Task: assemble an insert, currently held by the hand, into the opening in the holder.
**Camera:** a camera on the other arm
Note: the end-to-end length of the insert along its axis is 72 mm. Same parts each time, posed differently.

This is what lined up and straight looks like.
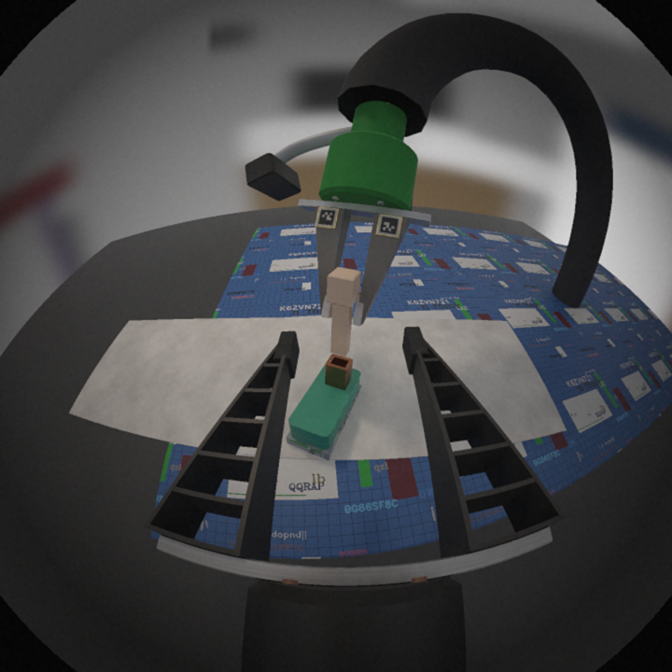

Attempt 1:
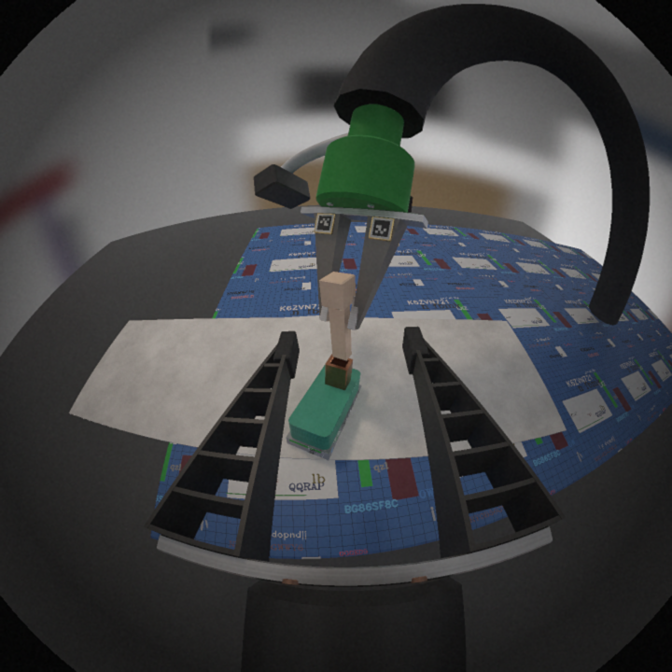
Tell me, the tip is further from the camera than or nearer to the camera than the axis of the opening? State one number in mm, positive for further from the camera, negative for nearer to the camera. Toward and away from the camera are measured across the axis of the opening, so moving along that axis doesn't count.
-0.9
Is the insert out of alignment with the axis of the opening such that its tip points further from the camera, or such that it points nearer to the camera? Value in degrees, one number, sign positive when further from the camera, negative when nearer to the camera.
-2
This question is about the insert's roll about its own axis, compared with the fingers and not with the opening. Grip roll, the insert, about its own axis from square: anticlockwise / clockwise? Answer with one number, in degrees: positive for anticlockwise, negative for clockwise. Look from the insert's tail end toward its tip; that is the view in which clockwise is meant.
2
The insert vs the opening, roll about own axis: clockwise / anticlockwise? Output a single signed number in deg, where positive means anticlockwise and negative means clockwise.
-9
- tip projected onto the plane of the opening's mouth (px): (341, 362)
